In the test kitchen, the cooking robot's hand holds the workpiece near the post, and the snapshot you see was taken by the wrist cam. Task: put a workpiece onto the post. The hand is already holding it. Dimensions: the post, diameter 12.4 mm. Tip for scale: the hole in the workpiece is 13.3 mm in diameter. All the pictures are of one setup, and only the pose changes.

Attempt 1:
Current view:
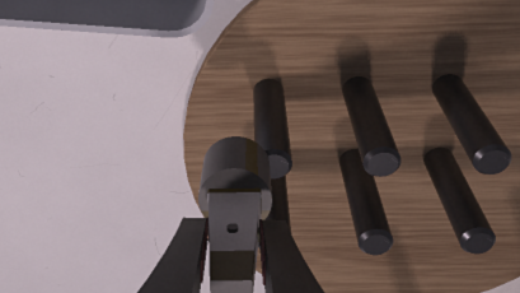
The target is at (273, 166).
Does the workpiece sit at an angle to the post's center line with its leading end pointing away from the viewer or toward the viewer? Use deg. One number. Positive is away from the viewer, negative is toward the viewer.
8

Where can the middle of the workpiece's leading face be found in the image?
(236, 165)

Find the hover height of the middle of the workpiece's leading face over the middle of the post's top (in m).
0.002

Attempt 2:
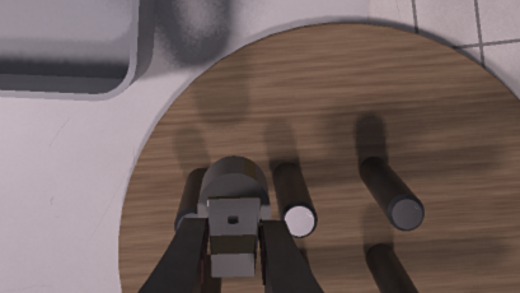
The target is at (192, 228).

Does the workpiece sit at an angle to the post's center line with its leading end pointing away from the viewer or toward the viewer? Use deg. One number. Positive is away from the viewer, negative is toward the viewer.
0

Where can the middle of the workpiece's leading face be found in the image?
(234, 188)

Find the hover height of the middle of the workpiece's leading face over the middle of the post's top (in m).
0.002

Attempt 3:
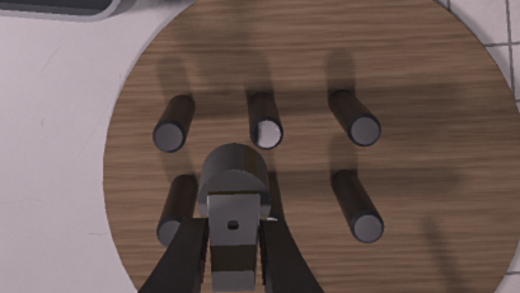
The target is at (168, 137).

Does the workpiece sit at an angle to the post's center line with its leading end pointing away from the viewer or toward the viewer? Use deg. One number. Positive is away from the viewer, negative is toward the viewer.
-8

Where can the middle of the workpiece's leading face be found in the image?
(234, 173)

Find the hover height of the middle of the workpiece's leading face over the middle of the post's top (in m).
0.020

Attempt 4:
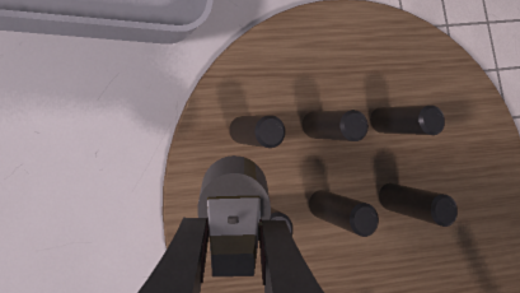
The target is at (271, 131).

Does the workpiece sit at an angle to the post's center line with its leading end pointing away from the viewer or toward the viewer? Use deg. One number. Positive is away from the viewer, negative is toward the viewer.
11

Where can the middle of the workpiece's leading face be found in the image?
(234, 188)

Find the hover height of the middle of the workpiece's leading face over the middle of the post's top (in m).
0.024

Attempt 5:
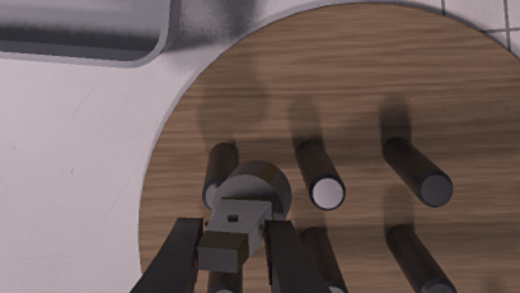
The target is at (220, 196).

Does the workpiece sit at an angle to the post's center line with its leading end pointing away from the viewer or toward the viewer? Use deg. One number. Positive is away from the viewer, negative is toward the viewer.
3

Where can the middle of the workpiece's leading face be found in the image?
(259, 193)

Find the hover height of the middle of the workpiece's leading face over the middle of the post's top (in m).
0.003

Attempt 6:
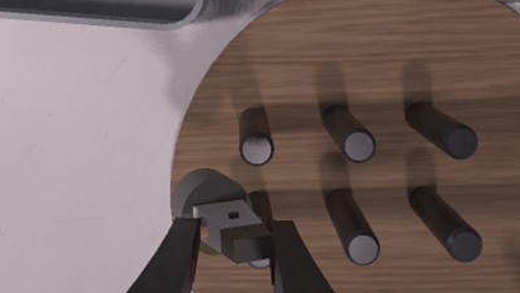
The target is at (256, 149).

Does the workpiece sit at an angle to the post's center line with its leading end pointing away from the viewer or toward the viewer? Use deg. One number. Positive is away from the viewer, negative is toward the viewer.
9

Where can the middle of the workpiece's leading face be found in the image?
(203, 202)

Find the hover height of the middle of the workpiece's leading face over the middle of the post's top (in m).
0.013

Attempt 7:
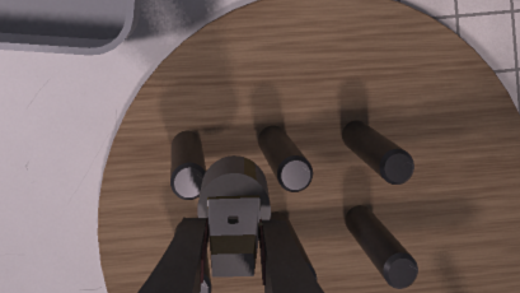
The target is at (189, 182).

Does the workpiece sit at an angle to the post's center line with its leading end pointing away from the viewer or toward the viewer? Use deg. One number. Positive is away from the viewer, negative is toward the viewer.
1

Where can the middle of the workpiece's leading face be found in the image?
(234, 188)

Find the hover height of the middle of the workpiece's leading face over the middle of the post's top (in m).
0.001

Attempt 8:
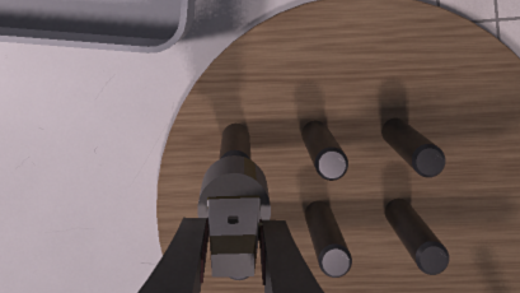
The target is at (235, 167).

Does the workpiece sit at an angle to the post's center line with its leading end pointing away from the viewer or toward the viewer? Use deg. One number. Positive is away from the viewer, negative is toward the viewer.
0

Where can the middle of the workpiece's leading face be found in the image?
(234, 188)

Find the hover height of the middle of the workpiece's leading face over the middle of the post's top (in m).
0.021
